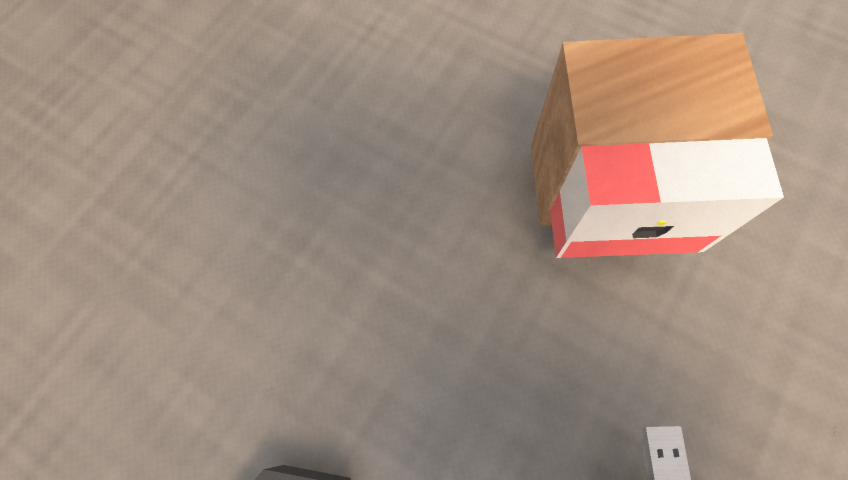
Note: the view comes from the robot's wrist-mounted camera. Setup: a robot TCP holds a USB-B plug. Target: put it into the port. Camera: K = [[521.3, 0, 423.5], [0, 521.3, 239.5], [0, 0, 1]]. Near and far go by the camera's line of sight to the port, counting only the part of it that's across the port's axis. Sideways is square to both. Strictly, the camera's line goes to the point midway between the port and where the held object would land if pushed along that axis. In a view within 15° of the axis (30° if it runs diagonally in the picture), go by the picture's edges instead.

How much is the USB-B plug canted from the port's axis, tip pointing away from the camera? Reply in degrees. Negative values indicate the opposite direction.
0.0
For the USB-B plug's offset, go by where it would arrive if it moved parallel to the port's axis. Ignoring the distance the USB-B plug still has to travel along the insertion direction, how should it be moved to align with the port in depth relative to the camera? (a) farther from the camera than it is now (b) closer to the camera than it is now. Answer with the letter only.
b
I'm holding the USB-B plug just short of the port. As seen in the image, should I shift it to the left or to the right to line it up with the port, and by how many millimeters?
To the right, 6.3 mm
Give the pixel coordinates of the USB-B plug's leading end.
x=657, y=426
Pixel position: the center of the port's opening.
x=650, y=232
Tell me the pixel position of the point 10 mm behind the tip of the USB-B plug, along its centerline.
x=665, y=472
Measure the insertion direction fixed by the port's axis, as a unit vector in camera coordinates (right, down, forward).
[-0.03, -0.94, 0.34]
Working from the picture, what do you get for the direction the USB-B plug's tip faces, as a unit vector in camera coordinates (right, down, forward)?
[-0.03, -0.94, 0.34]
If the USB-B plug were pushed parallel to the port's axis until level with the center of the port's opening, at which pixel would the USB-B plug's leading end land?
x=626, y=248
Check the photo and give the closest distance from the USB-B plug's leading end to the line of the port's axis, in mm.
12.3 mm
